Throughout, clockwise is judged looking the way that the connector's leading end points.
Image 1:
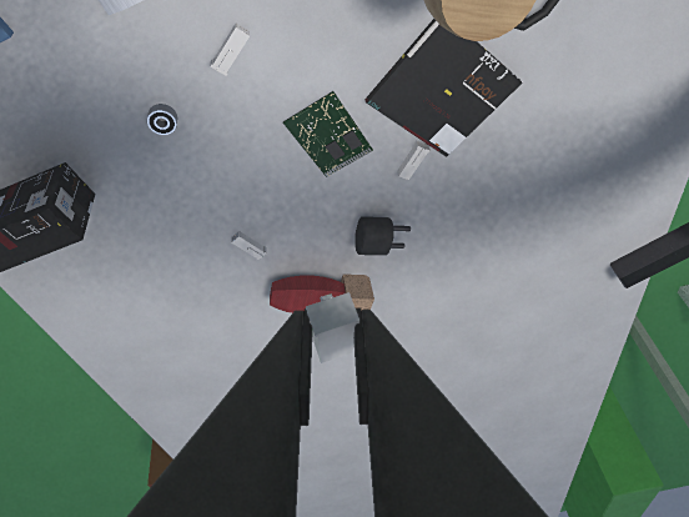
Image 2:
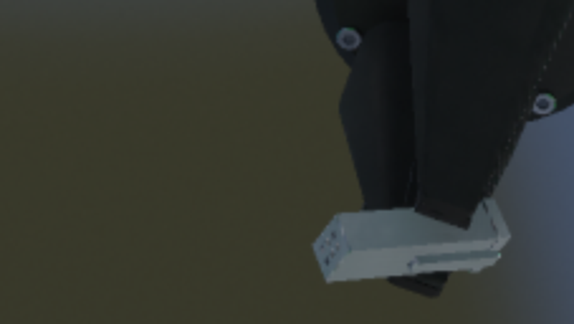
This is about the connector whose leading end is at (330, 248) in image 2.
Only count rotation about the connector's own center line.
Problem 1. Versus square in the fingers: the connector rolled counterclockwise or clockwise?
counterclockwise
